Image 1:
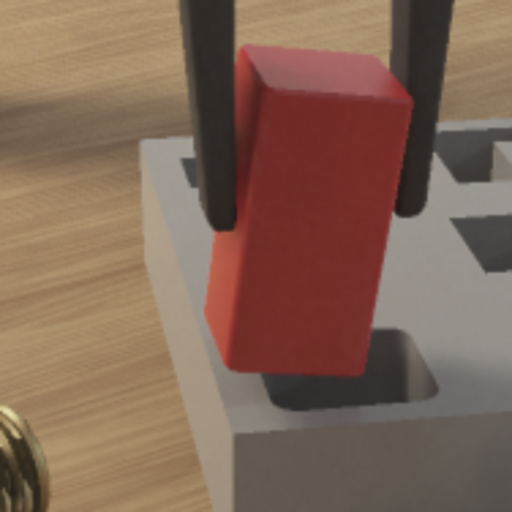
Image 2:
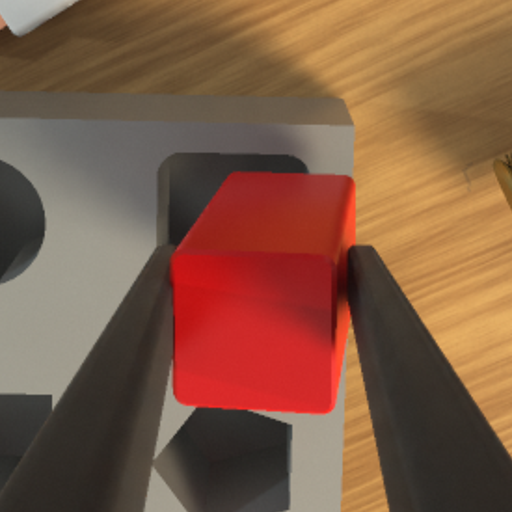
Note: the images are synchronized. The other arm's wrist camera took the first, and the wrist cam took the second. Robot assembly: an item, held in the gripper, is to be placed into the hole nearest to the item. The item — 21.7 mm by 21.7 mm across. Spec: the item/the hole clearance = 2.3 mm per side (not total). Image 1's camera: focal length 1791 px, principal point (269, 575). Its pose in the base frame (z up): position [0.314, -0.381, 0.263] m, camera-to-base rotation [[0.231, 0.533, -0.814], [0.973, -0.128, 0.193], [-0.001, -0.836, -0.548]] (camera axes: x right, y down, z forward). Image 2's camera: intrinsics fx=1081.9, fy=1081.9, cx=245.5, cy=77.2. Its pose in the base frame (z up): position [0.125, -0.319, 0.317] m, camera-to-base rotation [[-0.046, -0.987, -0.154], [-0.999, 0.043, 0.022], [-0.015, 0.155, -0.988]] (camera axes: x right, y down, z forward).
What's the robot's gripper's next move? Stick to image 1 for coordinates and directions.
Swing the item's tail end 8.0° to the left, pivoting on its leading end. Move the item 9.6 mm to the right and 2.3 mm away from the viewer. Then guide it straight in.
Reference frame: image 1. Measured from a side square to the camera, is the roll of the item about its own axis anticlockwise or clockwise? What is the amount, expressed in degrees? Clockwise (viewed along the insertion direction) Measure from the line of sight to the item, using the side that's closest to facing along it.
anticlockwise, 15.4°
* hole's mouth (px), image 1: (343, 367)
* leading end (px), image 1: (281, 345)
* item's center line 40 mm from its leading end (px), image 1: (321, 90)
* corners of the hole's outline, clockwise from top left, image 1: (247, 337), (405, 325), (445, 399), (274, 413)
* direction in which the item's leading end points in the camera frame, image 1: [-0.14, 0.84, 0.52]
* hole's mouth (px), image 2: (232, 227)
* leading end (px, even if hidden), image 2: (290, 235)
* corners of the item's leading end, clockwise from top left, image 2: (229, 174), (352, 177), (351, 296), (231, 290)
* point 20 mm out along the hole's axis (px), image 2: (229, 265)
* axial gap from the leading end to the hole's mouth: 4.9 mm
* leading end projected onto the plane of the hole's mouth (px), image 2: (290, 226)
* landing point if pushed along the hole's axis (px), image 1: (281, 373)
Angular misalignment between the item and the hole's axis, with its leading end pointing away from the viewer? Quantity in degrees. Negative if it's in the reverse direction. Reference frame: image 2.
-0.1
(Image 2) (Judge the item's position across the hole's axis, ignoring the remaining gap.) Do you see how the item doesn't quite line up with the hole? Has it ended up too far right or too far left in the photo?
It's ended up too far right.
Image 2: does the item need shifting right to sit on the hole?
no
